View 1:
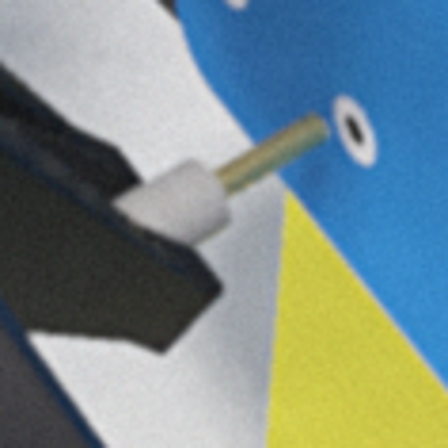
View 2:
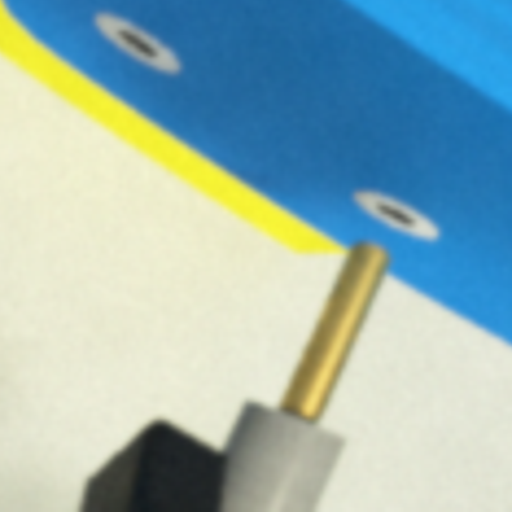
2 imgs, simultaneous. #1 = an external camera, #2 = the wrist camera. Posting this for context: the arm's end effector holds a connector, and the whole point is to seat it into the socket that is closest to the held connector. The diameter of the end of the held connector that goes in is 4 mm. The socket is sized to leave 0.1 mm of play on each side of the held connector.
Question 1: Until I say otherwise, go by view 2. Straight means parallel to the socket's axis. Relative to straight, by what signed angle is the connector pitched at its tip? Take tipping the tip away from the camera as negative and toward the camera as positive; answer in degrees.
+2.1°

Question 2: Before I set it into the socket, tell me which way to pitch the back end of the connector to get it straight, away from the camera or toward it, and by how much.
Toward the camera by 2.1°

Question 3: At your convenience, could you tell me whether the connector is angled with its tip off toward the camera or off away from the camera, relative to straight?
Toward

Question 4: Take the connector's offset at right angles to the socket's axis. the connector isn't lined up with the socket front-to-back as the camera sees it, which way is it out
forward, toward the camera

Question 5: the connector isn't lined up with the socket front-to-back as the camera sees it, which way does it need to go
back, away from the camera

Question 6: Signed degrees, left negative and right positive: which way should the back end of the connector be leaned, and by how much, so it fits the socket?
-6.0°

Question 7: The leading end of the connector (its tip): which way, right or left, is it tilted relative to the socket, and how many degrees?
Left, 6.0°
